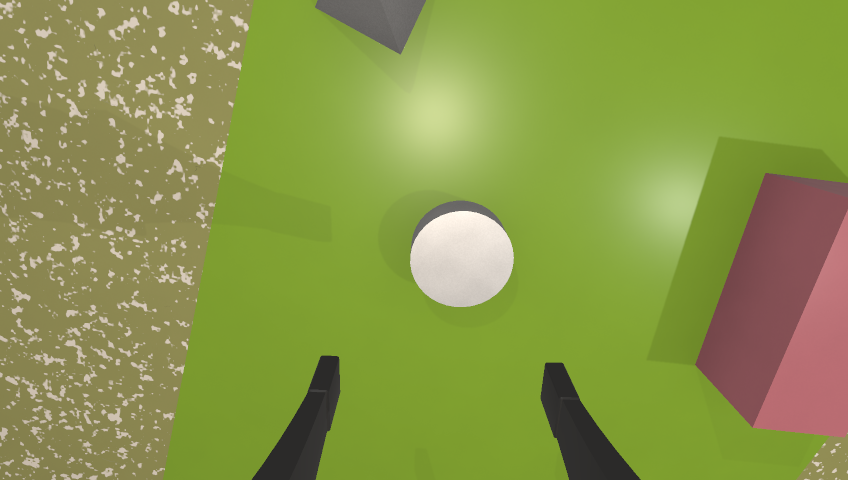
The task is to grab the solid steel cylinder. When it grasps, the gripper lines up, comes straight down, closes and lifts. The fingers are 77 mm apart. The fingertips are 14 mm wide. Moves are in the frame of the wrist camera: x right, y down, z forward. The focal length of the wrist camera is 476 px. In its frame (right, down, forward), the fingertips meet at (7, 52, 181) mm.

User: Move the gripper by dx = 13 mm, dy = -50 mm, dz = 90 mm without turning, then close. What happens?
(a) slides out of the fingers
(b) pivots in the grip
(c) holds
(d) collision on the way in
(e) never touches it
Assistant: c
